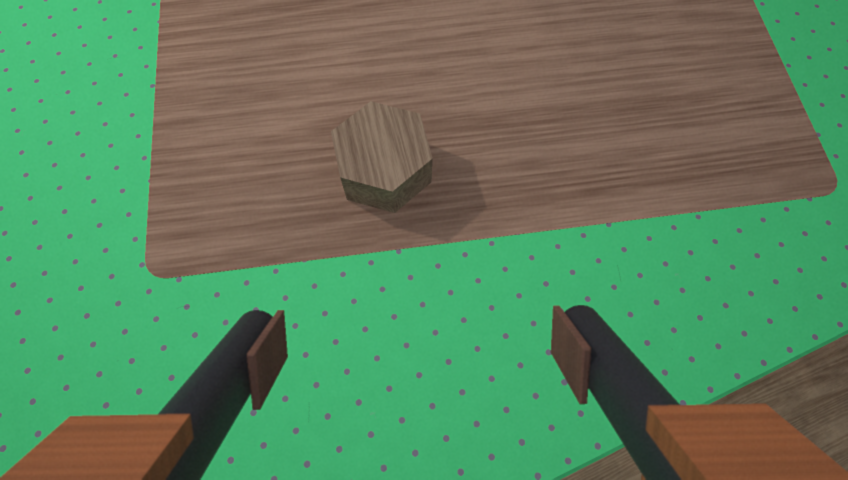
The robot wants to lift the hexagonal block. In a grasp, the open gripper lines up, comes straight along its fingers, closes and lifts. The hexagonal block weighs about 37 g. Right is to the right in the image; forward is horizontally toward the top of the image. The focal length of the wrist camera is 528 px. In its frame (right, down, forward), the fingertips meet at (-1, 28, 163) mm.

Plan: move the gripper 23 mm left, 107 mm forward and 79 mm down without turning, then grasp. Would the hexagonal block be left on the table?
Yes.

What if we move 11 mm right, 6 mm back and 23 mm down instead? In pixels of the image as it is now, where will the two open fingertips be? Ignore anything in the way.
(333, 364) and (570, 360)

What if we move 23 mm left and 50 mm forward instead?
(232, 187) and (471, 184)

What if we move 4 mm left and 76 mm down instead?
(318, 367) and (503, 364)

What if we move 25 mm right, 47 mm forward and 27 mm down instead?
(378, 227) and (588, 224)

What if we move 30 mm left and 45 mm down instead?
(235, 356) and (446, 353)

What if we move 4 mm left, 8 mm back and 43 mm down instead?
(300, 378) and (515, 374)
